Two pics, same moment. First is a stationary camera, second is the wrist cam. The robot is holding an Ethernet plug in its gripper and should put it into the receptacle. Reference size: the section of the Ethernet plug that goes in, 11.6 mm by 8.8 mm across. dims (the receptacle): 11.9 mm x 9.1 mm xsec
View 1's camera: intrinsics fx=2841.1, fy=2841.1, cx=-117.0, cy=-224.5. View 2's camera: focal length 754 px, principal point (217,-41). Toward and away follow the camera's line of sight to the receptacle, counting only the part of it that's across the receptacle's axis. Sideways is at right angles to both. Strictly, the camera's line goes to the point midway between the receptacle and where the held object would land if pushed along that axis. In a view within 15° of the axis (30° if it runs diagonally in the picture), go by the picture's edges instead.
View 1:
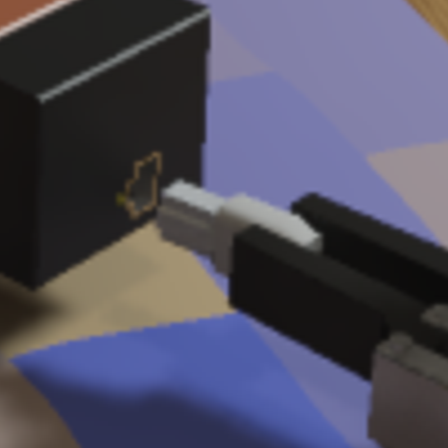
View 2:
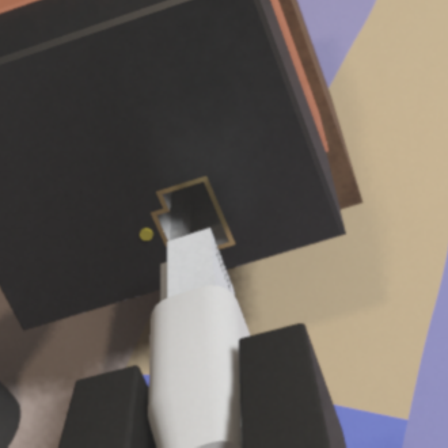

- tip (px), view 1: (169,209)
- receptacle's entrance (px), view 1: (145,184)
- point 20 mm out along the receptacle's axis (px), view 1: (216,218)
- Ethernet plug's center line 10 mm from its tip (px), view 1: (207,224)
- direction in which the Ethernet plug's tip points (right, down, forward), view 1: [-0.76, -0.24, 0.61]
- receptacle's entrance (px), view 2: (196,218)
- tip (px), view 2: (201,265)
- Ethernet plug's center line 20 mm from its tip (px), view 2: (208,369)
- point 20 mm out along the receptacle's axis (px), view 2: (191,312)
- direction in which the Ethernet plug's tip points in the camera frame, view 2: [-0.06, -0.26, 0.96]
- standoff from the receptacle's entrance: 7.1 mm
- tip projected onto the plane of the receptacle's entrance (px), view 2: (202,234)
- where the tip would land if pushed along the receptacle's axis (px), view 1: (144,197)
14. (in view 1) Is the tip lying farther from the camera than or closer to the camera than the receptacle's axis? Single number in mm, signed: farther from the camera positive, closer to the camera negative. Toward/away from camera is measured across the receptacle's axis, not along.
1.8
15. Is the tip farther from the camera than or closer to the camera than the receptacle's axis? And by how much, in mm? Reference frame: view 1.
1.8 mm farther
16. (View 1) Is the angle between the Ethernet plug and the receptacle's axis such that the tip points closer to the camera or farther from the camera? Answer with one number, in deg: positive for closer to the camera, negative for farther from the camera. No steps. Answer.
3
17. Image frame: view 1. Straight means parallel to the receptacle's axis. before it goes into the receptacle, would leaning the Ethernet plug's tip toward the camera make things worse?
yes
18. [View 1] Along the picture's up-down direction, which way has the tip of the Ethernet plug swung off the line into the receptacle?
Downward
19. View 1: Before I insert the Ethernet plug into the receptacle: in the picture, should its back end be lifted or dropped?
Dropped
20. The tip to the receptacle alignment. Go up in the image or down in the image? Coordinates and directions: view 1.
up
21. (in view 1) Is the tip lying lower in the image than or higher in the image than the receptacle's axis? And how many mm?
2.6 mm lower
